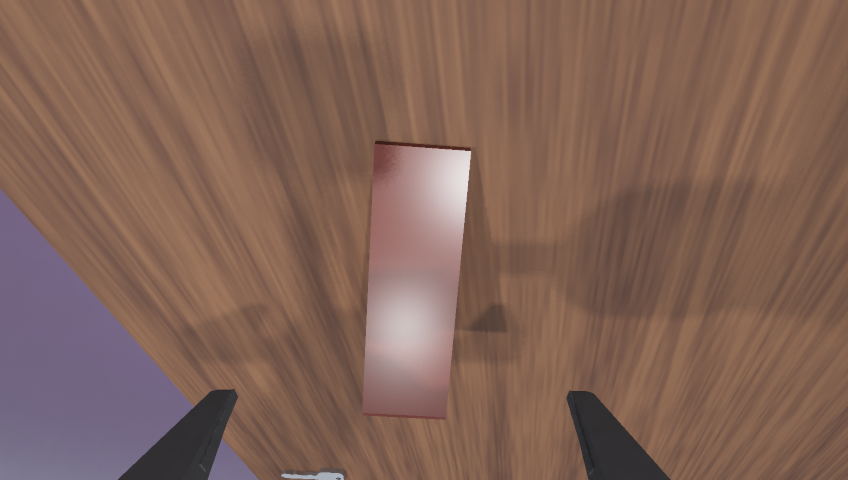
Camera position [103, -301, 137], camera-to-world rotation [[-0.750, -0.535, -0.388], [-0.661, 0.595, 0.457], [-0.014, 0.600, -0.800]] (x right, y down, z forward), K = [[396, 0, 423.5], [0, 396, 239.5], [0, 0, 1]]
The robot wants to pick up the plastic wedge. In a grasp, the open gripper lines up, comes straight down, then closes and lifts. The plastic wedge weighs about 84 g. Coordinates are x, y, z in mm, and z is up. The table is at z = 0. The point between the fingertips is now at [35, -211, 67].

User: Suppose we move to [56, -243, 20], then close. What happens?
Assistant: The fingers miss it, and close on air.
